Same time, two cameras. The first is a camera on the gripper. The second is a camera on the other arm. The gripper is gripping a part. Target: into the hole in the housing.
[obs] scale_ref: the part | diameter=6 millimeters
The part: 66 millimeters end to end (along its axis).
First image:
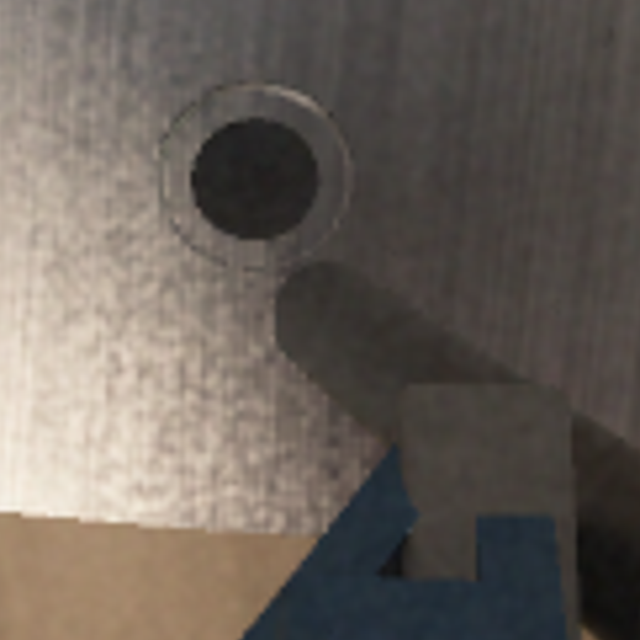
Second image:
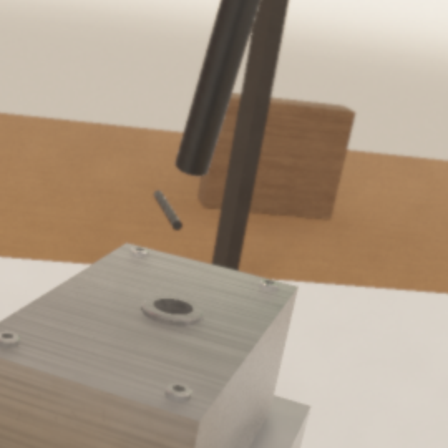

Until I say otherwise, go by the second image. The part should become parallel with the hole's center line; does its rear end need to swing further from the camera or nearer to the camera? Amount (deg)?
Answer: 10 degrees further
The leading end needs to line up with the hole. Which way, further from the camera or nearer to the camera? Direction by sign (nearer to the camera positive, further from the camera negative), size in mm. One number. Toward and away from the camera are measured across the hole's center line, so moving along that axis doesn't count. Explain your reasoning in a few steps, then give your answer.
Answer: The second image: leading end at (190, 169), hole at (173, 306)
The first image: leading end at (327, 316), hole at (254, 179)
Let g be the gap along the axis, d the offset away from the second image's camera, and s the offset to the right in the second image
s ≈ -0.6 mm
In the second image it looks 24.0 mm out along the axis: 0.93 g + 0.38 d = 24.0
In the first image it looks 3.3 mm across the axis (right is positive): -0.99 d - 0.16 s = 3.3
Solving: g = 27.1 mm, d = -3.2 mm
Answer: -3.2
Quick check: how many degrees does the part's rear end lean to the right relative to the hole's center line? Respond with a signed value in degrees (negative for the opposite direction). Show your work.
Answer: Leading end at (190, 169)
20 mm back along its center line: (224, 54)
If it were straight, that would be at (209, 47)
The difference has a component of 15.9 px to the right
At about 6.22 px/mm, that's 15.9 / 6.22 = 2.6 mm
Its rear end leans asin(2.6 / 20) = 7° that way, so its leading end points to the left
Answer: 7
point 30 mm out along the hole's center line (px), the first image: (264, 335)
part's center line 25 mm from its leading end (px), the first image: (435, 400)
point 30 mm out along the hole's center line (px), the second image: (197, 150)
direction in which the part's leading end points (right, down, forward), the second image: [-0.23, 0.77, 0.59]
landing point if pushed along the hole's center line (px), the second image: (169, 312)
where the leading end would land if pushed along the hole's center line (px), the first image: (309, 177)
